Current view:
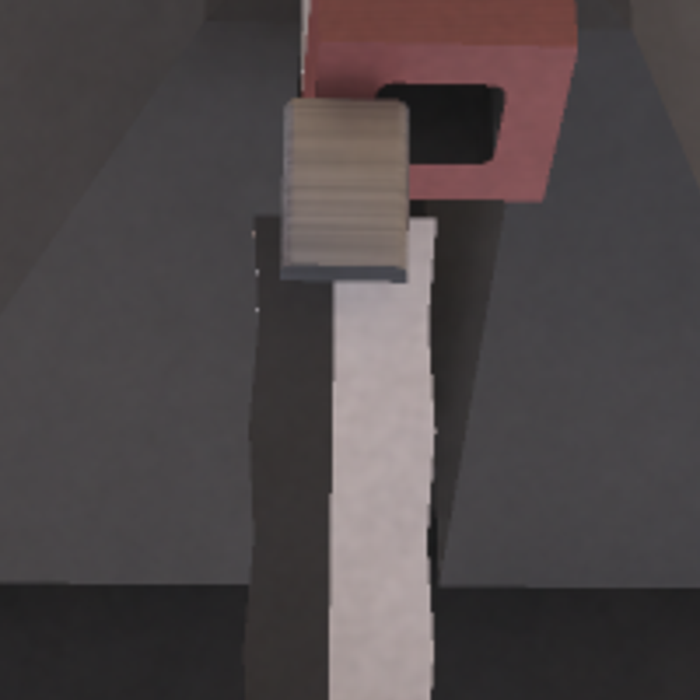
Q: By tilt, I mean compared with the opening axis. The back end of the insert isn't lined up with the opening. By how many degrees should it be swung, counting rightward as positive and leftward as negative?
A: +3°

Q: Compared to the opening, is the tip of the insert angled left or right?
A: Right.

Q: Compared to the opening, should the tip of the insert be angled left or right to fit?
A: Left.

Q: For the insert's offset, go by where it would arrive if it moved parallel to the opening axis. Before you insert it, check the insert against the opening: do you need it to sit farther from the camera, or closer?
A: Farther

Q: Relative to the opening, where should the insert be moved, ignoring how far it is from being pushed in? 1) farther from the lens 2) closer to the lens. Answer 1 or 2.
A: 1

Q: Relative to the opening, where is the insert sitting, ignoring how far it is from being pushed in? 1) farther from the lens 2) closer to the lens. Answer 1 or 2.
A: 2

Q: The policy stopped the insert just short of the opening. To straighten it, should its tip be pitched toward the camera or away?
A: Its tip should be pitched away from the camera.

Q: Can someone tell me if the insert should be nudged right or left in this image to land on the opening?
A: It should be nudged right.

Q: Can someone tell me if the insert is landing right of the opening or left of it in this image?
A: It's landing left of it.
